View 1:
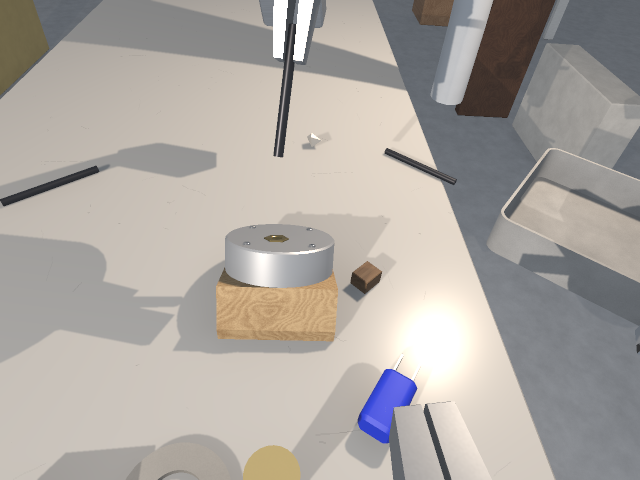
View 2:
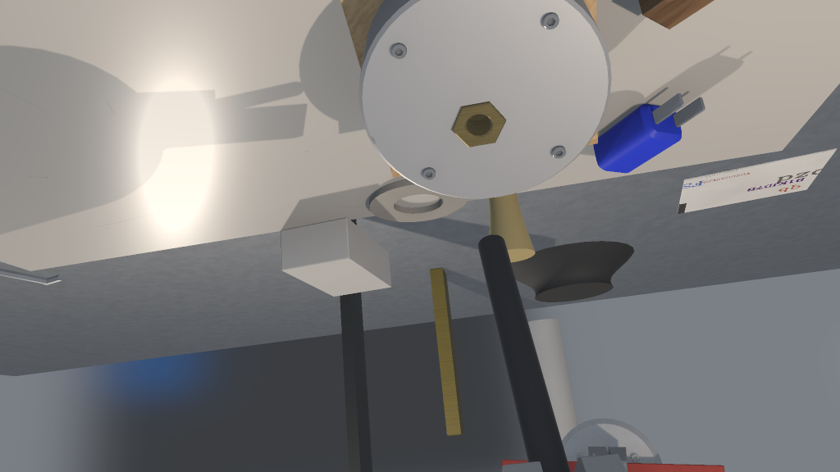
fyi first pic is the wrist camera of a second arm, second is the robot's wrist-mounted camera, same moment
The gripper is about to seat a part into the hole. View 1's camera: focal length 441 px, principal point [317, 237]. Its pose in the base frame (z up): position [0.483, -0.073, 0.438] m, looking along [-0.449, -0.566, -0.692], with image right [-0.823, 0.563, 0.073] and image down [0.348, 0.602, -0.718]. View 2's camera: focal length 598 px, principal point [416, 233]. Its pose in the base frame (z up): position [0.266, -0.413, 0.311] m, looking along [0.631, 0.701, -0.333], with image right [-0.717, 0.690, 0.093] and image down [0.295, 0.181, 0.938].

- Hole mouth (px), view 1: [276, 237]
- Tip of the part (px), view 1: [278, 156]
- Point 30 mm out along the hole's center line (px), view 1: [277, 196]
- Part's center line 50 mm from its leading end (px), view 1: [287, 80]
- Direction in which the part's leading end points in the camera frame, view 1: [-0.14, 0.95, 0.26]
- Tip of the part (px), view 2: [491, 244]
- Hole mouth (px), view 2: [478, 126]
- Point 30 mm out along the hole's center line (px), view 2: [486, 182]
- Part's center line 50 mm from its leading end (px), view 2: [537, 422]
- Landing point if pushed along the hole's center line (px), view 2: [476, 122]
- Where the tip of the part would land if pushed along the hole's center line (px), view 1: [275, 237]
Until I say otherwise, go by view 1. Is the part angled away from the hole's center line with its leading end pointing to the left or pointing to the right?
Left
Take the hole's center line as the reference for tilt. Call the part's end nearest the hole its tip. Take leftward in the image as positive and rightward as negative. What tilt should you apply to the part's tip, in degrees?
-5°
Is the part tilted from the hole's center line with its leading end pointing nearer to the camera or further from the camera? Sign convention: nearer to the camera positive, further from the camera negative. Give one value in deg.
-1
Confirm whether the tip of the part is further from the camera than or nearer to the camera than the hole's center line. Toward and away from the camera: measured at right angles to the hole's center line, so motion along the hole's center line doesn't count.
Further
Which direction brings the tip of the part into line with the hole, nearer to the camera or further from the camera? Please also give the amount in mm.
Nearer, 1.5 mm
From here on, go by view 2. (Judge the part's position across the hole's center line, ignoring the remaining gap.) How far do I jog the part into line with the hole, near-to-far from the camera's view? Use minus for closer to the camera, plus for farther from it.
+1.4 mm
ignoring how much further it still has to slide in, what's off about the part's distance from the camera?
it's too close
